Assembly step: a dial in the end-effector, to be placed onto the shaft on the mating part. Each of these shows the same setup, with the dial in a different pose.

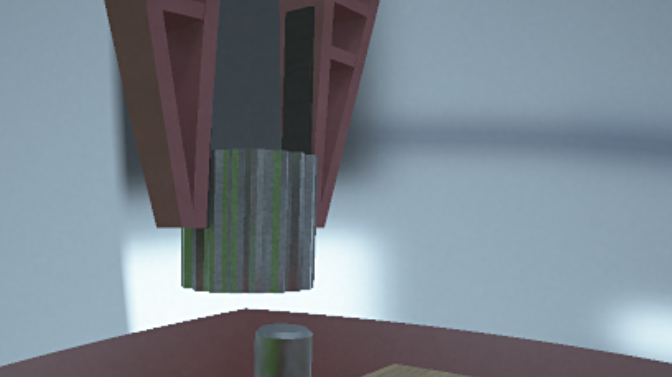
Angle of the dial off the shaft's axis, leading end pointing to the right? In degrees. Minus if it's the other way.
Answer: 0
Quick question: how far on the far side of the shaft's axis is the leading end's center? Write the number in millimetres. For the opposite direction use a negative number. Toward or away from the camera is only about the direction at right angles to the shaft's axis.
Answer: 4.1
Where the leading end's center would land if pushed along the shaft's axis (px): (247, 322)

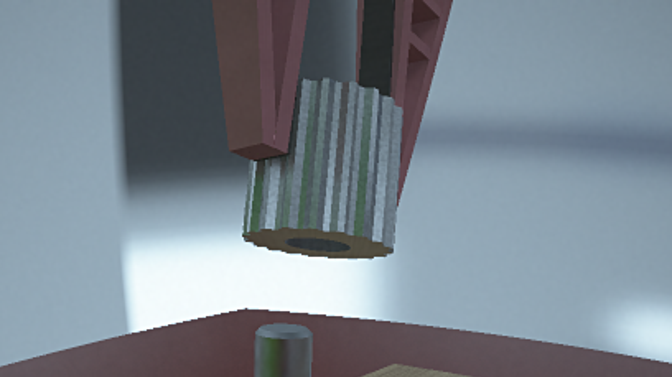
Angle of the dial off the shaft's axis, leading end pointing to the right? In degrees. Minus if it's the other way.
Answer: -3
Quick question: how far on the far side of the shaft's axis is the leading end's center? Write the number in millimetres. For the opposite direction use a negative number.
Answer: -6.4
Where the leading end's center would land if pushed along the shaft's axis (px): (314, 337)

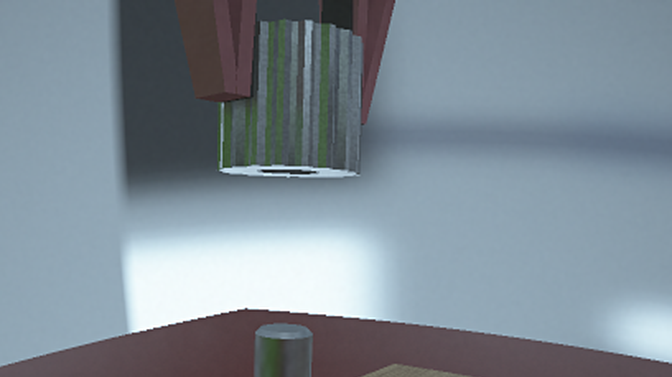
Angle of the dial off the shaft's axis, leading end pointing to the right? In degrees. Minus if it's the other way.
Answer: 0
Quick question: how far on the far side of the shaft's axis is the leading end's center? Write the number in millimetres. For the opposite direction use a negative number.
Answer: 0.0
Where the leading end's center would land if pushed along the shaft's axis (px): (284, 327)

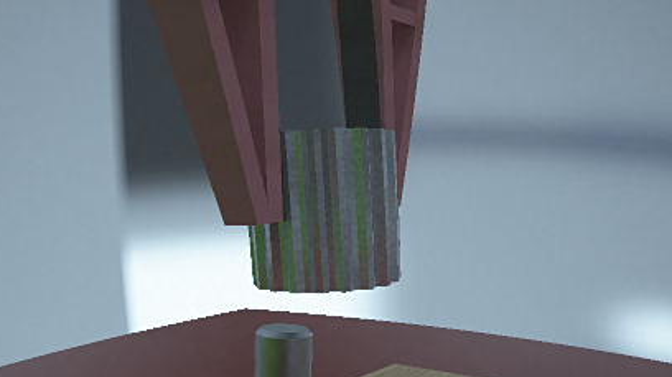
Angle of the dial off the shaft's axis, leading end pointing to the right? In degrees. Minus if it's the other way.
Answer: 6
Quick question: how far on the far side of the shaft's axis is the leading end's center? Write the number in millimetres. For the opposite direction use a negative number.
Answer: -5.0
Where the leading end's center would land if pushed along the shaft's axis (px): (324, 336)

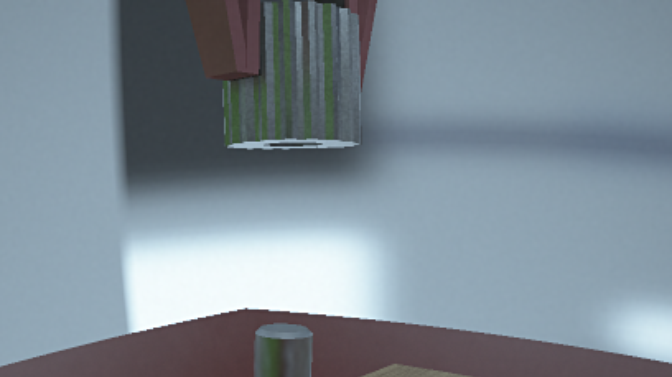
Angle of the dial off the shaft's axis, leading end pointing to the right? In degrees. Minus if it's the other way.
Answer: 3
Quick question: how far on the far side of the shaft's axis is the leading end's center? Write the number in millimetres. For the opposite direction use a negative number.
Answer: 4.0
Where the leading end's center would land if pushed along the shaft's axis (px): (288, 323)

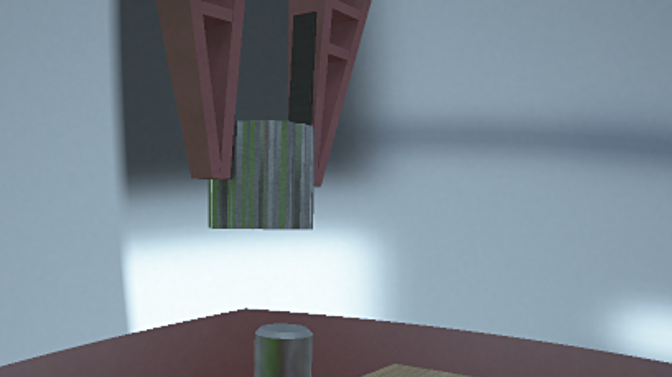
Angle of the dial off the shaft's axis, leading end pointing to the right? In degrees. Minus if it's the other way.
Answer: 0
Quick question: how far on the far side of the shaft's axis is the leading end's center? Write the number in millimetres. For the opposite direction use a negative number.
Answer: 29.9
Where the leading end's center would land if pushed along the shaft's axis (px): (259, 299)

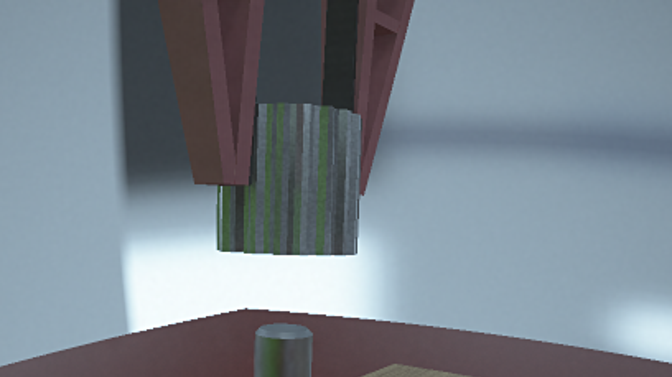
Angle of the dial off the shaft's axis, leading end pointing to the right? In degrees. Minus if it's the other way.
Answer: 0
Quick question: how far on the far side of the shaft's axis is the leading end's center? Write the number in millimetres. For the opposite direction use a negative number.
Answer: -0.1
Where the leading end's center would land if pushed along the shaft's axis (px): (284, 328)

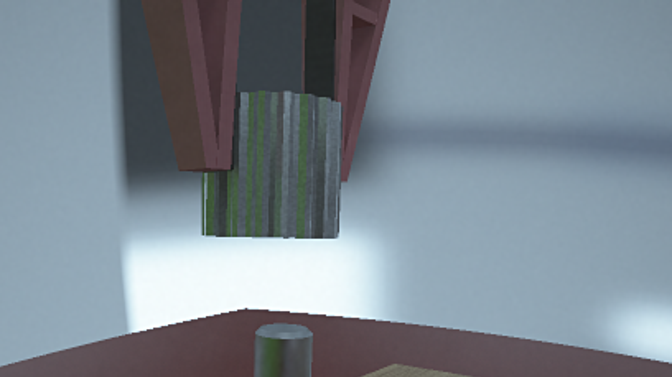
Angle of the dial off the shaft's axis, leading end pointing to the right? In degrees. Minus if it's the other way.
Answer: 0
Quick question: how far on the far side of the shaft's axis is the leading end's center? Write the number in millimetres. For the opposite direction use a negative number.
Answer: 2.5
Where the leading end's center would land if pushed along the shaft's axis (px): (268, 324)
